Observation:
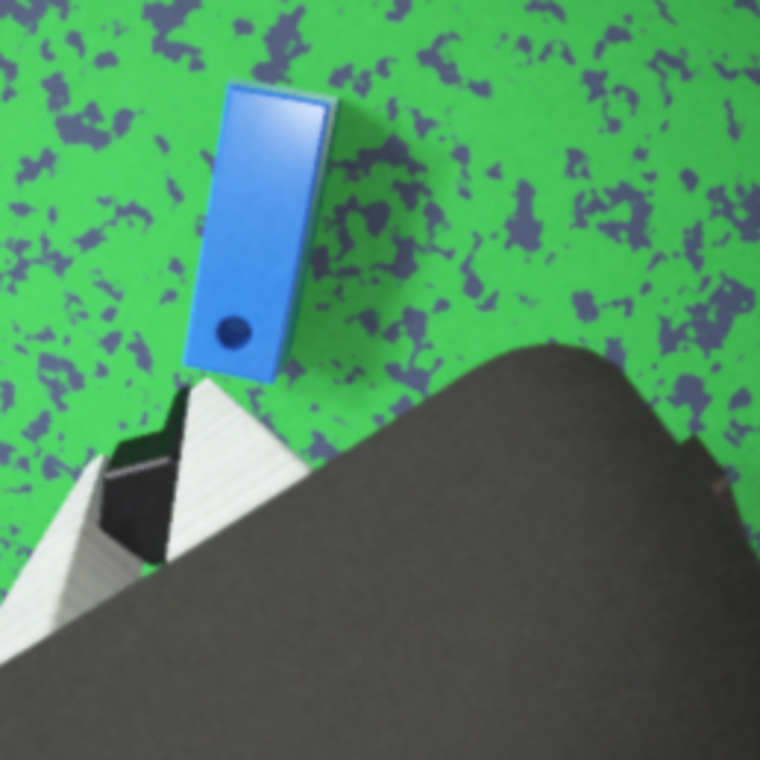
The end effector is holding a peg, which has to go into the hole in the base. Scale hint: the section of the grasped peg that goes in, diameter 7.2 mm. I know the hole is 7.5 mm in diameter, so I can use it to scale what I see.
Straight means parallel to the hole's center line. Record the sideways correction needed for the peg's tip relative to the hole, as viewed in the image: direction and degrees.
Right, 2.5°

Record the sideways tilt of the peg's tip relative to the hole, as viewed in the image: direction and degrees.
Left, 2.5°

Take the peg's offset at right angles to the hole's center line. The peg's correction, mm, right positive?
2.6 mm

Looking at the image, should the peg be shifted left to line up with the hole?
No

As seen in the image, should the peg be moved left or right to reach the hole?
Right

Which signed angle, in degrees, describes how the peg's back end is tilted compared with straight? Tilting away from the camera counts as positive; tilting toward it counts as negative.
+6.0°

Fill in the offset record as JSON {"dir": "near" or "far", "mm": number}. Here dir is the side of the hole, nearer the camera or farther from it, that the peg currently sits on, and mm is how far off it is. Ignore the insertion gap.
{"dir": "far", "mm": 2.1}

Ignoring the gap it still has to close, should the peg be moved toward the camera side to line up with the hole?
Yes

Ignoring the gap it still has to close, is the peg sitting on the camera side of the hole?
No
